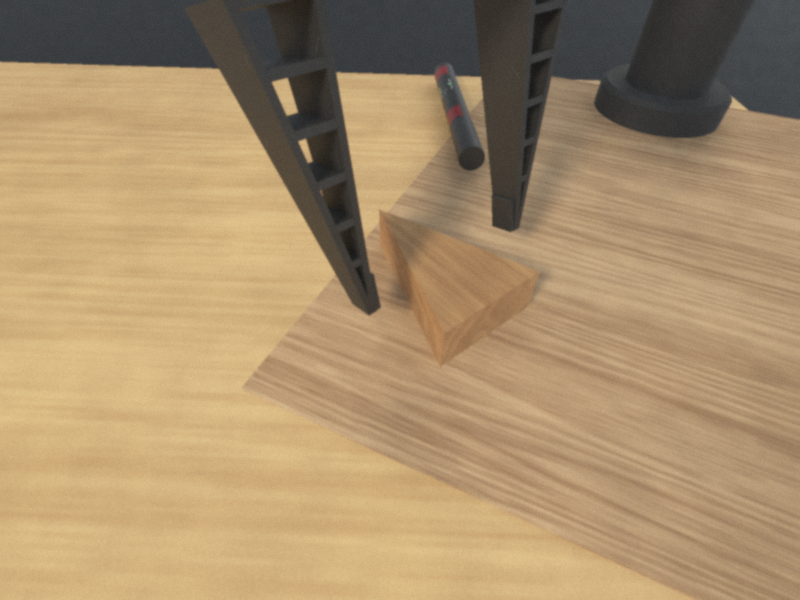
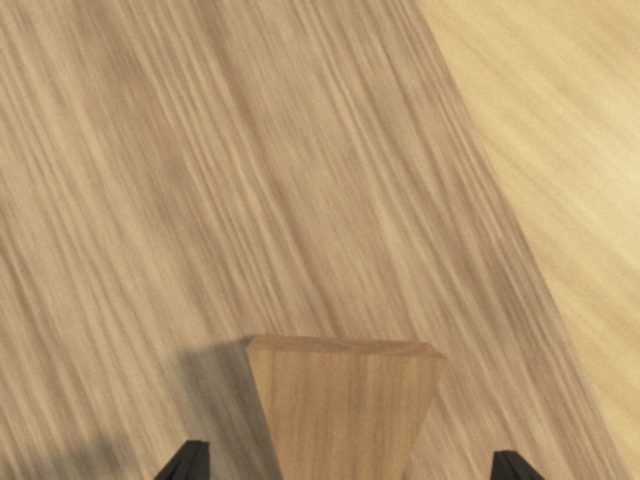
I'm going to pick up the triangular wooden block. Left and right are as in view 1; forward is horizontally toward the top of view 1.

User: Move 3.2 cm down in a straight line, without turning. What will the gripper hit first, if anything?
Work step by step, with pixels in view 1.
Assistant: Path of the gripper's tip: (442, 263) to (436, 314)
Height above the table: 2.2 cm to -1.1 cm
After 2.0 cm, a finger hits the table at (357, 336).
Answer: The table
